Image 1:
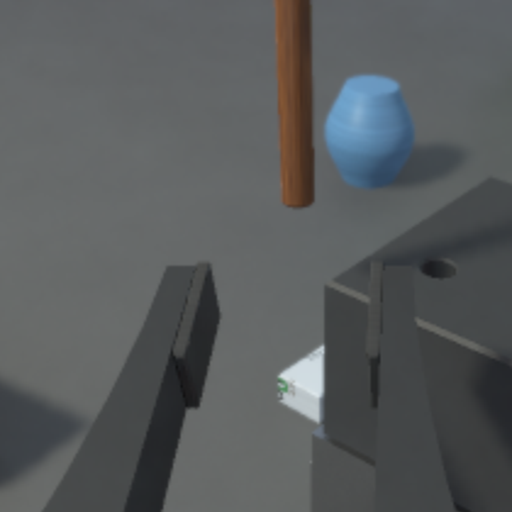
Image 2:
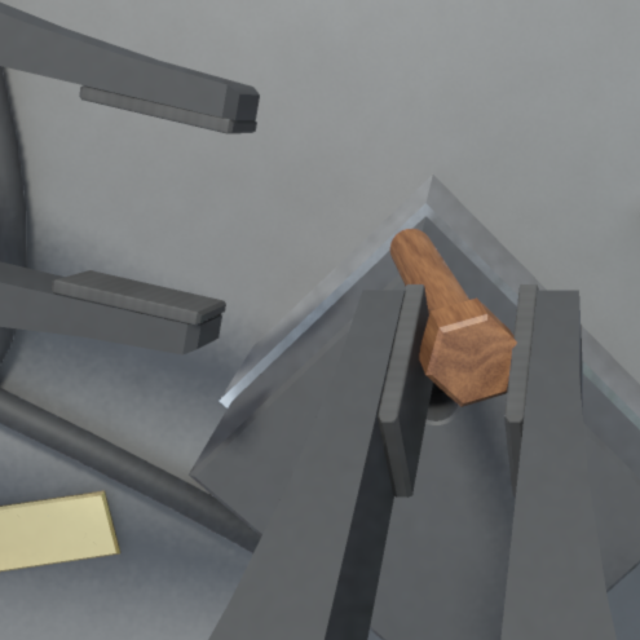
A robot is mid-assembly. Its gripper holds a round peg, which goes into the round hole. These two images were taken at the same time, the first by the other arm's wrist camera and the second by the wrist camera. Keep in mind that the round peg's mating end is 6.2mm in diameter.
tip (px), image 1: (298, 203)
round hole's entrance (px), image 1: (438, 267)
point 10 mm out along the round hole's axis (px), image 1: (442, 224)
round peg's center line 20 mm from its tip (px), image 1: (295, 95)
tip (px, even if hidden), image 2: (410, 248)
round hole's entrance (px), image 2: (435, 400)
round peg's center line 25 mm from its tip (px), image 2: (432, 285)
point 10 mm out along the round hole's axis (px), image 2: (433, 420)
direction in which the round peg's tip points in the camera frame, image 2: [-0.28, -0.28, 0.92]
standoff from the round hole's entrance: 17.1 mm
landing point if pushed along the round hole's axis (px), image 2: (416, 227)
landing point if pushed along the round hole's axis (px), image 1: (298, 281)
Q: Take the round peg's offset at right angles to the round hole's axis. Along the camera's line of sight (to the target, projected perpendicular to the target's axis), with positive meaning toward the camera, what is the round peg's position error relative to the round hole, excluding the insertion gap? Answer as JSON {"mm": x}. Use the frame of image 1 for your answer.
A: {"mm": 8.2}
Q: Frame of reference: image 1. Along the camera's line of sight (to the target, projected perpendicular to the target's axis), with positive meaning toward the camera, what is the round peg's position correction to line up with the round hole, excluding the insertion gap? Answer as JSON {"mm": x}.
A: {"mm": -8.2}
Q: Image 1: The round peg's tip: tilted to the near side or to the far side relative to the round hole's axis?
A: near side
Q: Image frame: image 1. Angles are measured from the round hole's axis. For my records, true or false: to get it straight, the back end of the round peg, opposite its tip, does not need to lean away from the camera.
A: True
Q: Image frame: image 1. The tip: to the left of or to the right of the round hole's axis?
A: left
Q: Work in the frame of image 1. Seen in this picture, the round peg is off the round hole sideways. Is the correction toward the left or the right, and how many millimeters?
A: Toward the right, 28.1 mm
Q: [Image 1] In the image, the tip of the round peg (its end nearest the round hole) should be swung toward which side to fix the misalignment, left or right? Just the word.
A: left
